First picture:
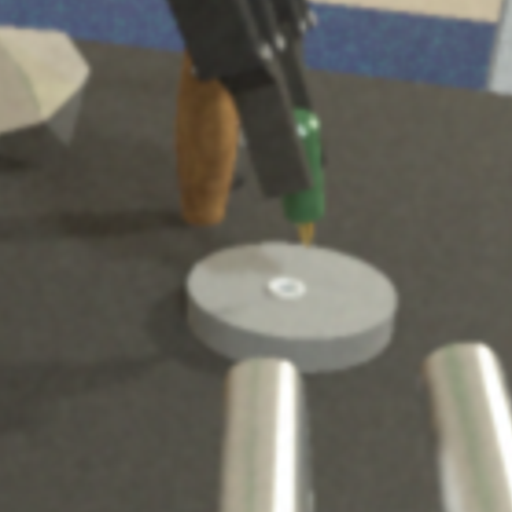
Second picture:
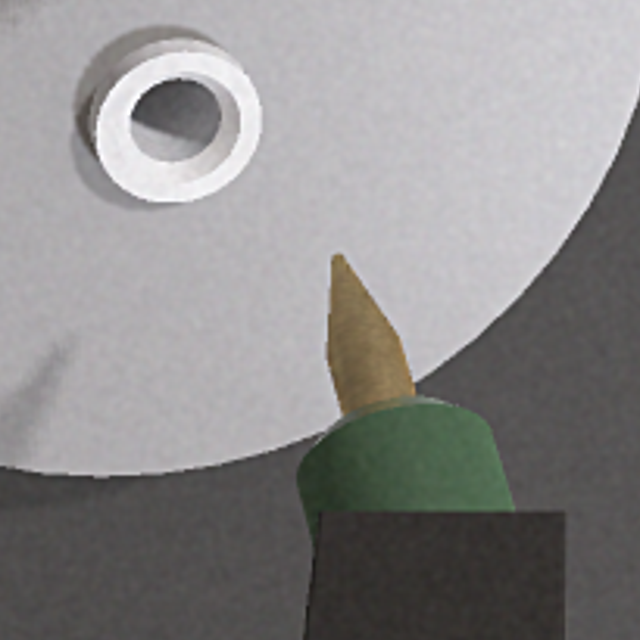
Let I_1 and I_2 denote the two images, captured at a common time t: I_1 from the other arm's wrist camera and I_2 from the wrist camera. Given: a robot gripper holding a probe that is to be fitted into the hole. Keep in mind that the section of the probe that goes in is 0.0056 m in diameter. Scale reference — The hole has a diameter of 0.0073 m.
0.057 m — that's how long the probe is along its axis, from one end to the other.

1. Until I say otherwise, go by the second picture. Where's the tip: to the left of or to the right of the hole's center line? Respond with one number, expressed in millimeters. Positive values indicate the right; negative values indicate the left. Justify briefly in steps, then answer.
Tip at [337, 256], hole at [179, 129]
Gap along the axis ≈ 17.8 mm
Pushed straight in, it lands at [267, 133]
Its miss has a component of 75.0 px to the right
Scale that way ≈ 12.85 px/mm
Offset = 75.0 / 12.85 = 5.8 mm
Final answer: 5.8

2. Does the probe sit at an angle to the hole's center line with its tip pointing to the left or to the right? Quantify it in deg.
11° right

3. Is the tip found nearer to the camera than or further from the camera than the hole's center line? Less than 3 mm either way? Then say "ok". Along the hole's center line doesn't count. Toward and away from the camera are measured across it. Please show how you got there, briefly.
The second picture: tip at [337, 256], hole at [179, 129]
The first picture: tip at [307, 248], hole at [286, 286]
Let g be the gap along the axis, d the offset away from the second picture's camera, and s the offset to the right in the second picture
s ≈ 5.8 mm
In the second picture it looks 13.1 mm out along the axis: 0.55 g + 0.83 d - 0.02 s = 13.1
In the first picture it looks 14.4 mm out along the axis: 0.89 g - 0.44 d + 0.06 s = 14.4
Solving: g = 17.8 mm, d = 4.1 mm
Final answer: Further

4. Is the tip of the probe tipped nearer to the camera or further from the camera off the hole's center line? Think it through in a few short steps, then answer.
Tip at [337, 256]
20 mm back along its center line: [402, 484]
If it were straight, that would be at [426, 414]
The difference has a component of 62.4 px further from the camera
At about 10.67 px/mm, that's 62.4 / 10.67 = 5.8 mm
Its back end leans asin(5.8 / 20) = 17° that way, so its tip points nearer to the camera
Final answer: Nearer
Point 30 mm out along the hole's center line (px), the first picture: [293, 212]
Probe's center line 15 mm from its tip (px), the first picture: [304, 217]
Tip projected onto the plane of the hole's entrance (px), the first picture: [302, 291]
